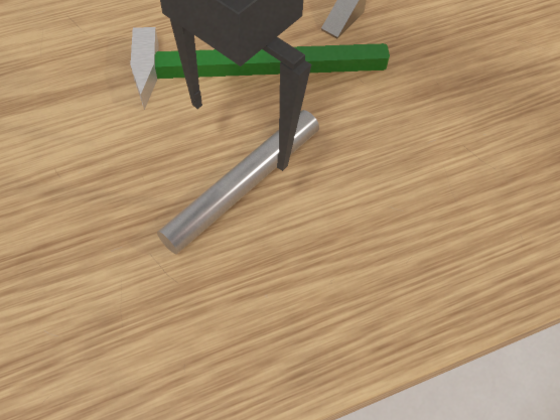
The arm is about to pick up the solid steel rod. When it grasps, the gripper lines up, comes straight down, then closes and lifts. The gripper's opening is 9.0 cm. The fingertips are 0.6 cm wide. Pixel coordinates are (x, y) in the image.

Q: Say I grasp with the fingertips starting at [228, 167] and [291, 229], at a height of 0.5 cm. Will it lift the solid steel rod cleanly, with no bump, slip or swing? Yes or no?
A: Yes
